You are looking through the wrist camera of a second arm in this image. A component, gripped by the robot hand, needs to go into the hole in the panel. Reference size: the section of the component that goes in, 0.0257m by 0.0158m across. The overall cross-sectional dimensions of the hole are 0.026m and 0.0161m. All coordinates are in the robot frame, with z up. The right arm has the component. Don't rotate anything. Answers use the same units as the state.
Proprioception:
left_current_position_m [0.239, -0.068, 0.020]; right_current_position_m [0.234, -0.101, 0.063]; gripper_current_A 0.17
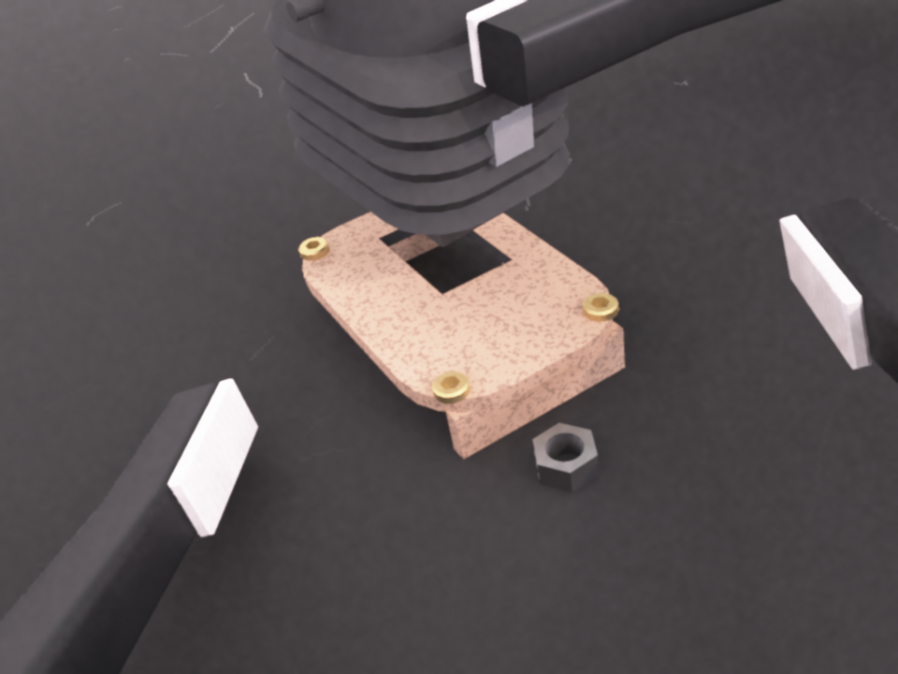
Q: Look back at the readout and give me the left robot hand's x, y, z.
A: [0.239, -0.068, 0.020]
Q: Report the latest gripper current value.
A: 0.17 A
